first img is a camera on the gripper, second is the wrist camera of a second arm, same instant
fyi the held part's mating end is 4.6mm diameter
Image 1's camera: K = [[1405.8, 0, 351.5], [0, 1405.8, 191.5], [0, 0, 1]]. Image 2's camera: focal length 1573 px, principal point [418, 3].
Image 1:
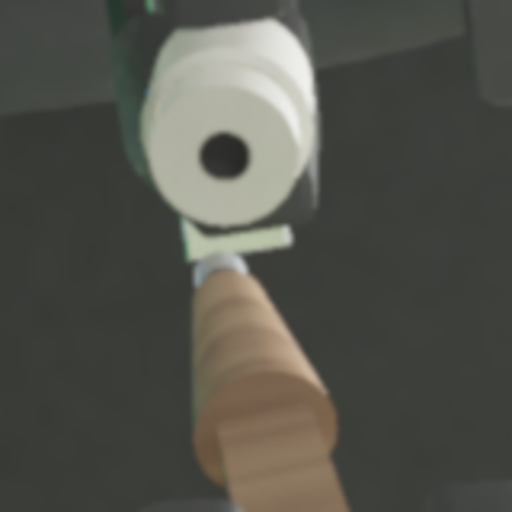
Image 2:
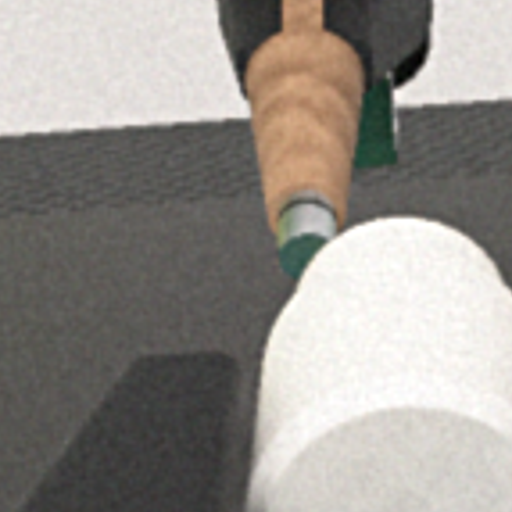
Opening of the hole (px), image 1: [224, 156]
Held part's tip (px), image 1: [219, 272]
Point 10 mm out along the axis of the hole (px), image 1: [220, 195]
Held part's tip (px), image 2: [307, 257]
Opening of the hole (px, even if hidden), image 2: [401, 317]
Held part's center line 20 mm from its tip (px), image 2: [305, 122]
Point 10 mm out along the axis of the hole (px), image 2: [398, 252]
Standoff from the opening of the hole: 12 mm
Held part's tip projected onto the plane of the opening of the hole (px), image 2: [300, 334]
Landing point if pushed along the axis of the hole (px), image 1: [224, 221]
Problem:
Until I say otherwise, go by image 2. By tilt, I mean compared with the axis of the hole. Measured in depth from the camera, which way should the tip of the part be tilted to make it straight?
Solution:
Toward the camera
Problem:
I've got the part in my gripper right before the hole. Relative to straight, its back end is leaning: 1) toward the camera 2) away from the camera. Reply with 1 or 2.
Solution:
1
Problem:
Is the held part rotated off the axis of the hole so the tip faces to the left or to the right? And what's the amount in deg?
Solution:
Right, 3°
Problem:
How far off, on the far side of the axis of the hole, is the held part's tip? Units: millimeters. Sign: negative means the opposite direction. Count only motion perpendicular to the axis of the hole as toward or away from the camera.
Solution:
1
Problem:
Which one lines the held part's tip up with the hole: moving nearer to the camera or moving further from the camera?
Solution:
Nearer
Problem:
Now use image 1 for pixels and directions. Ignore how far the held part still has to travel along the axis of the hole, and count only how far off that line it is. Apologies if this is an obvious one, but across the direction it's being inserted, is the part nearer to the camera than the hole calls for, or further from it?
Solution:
further
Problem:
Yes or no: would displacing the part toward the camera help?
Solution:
Yes
